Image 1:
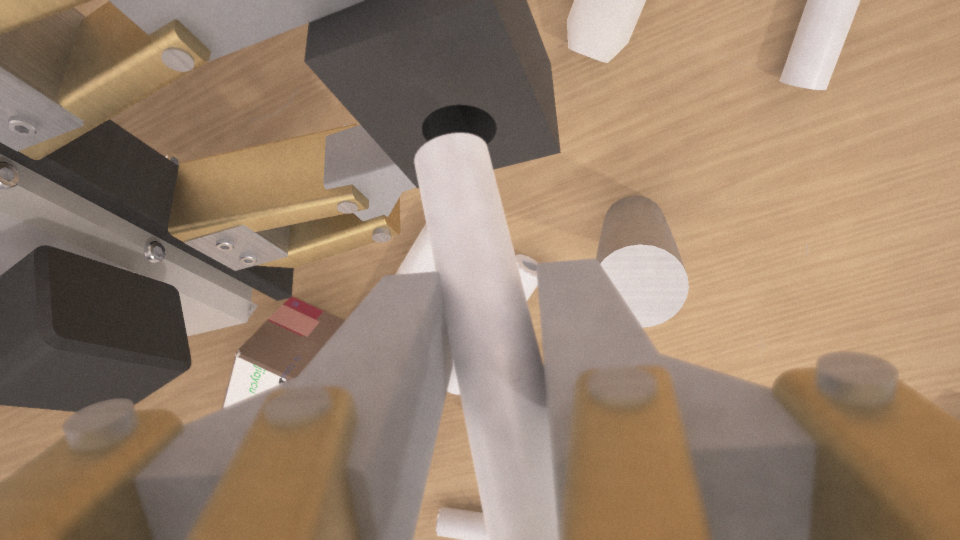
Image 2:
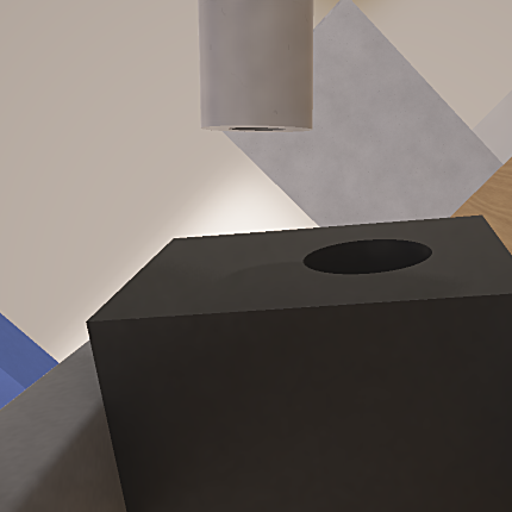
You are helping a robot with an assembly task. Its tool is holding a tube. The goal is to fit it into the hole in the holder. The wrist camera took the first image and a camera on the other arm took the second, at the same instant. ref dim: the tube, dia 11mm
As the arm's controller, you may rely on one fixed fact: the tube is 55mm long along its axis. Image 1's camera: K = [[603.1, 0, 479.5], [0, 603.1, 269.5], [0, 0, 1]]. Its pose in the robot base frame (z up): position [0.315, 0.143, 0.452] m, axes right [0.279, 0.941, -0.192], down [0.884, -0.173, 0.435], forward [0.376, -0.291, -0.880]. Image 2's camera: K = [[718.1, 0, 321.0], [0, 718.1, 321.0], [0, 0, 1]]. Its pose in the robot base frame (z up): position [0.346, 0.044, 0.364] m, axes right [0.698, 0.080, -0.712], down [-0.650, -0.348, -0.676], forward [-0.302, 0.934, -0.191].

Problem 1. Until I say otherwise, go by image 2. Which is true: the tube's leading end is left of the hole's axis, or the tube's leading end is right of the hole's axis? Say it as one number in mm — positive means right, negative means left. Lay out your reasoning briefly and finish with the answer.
Tip at (257, 129), hole at (367, 255)
Gap along the axis ≈ 12.9 mm
Pushed straight in, it lands at (271, 255)
Its miss has a component of 94.8 px left
Scale that way ≈ 9.73 px/mm
Offset = 94.8 / 9.73 = 9.7 mm
=> -9.7
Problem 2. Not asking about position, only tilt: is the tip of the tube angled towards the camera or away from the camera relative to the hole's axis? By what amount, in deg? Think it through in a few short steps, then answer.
If it were straight, the tube would be seen about 85° from end-on
It's seen about 93° from end-on
Its rear end leans 93 - 85 = 8° away from the camera, so its tip points towards the camera
=> 8° towards
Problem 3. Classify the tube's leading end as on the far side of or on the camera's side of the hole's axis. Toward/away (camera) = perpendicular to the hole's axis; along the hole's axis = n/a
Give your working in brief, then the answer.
Image 2: tip at (257, 129), hole at (367, 255)
Image 1: tip at (451, 156), hole at (459, 129)
Let g be the gap along the axis, d the offset away from image 2's camera, and s the offset to the right in image 2
s ≈ -9.7 mm
In image 2 it looks 13.2 mm out along the axis: 0.97 g + 0.26 d + 0.02 s = 13.2
In image 1 it looks -1.3 mm across the axis (right is positive): 0.89 d + 0.45 s = -1.3
Solving: g = 12.9 mm, d = 3.4 mm
=> Far side
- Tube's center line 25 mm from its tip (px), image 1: (486, 312)
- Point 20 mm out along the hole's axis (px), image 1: (461, 231)
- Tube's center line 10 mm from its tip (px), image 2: (256, 21)
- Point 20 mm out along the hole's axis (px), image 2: (352, 42)
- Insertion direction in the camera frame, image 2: [0.09, 0.94, 0.34]
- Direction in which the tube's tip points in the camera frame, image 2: [-0.01, 0.98, 0.20]
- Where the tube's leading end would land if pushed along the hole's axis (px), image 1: (450, 88)
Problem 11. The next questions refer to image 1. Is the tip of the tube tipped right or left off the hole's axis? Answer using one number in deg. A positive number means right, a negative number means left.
-10
